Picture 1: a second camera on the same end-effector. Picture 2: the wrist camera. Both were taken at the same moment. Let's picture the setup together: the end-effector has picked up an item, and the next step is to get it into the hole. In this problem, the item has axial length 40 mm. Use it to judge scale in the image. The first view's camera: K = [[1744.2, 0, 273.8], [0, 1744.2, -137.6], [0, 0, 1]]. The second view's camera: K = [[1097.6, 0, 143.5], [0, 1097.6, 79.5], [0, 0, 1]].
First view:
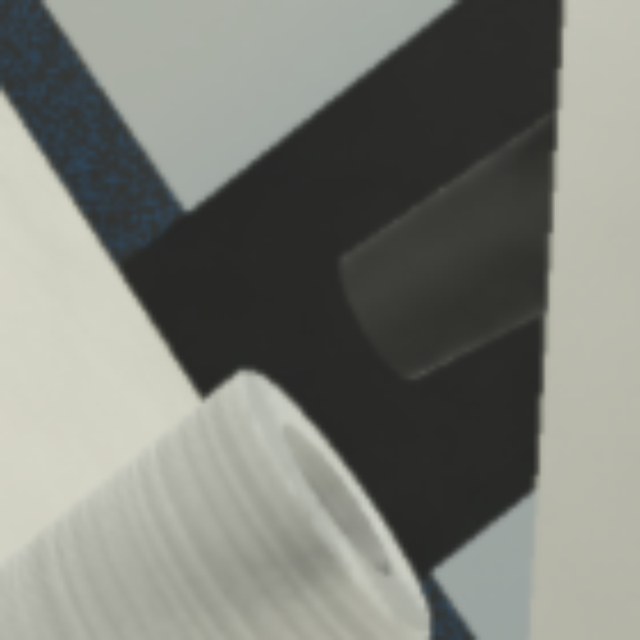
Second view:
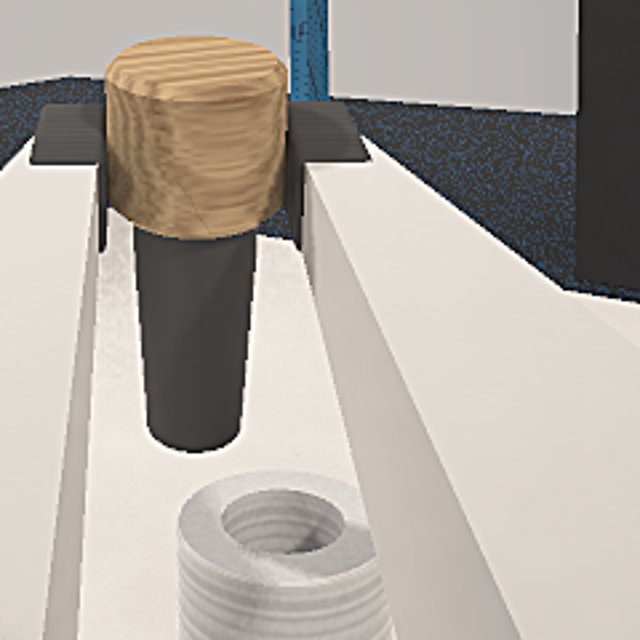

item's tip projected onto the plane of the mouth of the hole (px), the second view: (196, 518)
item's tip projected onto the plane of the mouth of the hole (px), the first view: (261, 408)
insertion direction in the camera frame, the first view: [-0.79, 0.62, -0.01]
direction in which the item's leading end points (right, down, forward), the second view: [0.01, 0.94, 0.33]
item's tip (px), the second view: (194, 422)
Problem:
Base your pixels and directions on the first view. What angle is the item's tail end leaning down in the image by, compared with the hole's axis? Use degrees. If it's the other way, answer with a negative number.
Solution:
7
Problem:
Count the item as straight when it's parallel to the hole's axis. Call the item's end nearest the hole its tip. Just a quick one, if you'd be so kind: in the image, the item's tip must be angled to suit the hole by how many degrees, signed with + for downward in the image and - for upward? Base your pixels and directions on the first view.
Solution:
+7°
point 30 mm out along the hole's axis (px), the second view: (277, 241)
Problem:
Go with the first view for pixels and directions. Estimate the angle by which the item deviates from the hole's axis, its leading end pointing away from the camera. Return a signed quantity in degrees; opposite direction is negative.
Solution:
10
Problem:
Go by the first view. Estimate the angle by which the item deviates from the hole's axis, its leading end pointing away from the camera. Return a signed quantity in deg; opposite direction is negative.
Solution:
10
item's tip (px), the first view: (378, 317)
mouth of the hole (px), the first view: (337, 497)
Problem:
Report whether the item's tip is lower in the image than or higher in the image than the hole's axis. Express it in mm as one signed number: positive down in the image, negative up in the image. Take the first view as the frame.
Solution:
-8.1
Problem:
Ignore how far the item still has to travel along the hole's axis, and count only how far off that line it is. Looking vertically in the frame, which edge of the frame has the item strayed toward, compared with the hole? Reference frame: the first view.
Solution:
The top edge
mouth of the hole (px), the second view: (282, 520)
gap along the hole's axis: 10.6 mm
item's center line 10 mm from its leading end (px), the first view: (494, 247)
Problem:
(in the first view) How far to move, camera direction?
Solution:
3.9 mm away from the camera.
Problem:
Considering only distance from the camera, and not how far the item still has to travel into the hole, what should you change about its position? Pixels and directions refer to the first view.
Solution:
Move it farther from the camera
